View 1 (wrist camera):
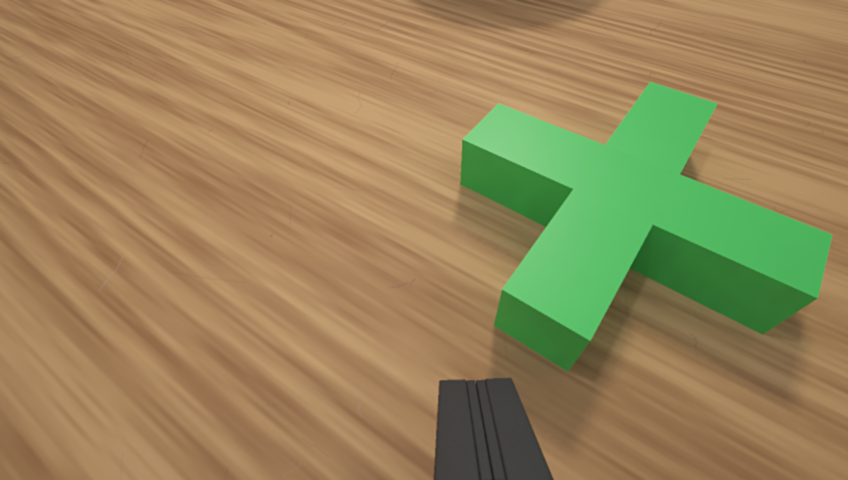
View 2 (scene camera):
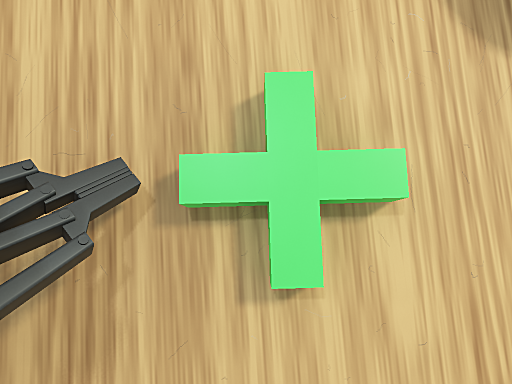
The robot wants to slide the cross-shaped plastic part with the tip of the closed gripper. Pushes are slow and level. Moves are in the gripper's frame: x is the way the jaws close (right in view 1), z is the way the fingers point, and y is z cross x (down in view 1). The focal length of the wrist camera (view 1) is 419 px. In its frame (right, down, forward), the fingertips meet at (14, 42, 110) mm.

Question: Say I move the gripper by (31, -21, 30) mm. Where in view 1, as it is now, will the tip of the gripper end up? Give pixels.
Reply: (562, 275)

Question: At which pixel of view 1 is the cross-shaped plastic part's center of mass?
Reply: (615, 205)

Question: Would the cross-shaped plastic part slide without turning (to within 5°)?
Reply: Yes.

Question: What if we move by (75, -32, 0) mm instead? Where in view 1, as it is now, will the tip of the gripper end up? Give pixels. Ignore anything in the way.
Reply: (793, 274)
